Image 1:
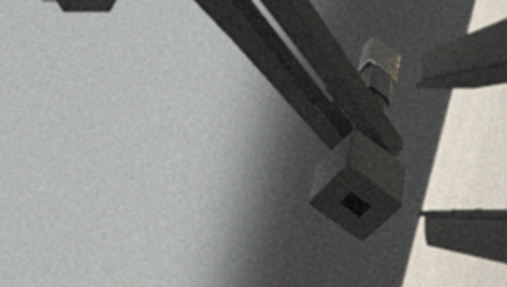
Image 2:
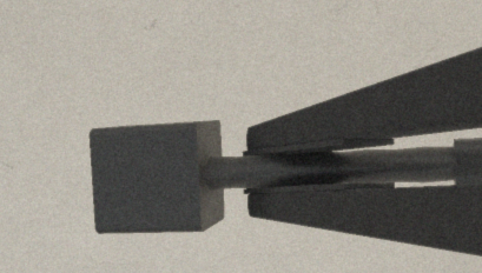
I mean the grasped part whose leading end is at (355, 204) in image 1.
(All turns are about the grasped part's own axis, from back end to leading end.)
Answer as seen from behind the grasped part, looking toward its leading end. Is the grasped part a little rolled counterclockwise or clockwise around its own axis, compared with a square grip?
counterclockwise
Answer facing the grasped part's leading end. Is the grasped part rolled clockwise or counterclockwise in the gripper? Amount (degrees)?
5.8 deg clockwise
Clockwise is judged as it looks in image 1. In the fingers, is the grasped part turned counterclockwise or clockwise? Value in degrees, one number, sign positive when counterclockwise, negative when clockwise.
-5.8
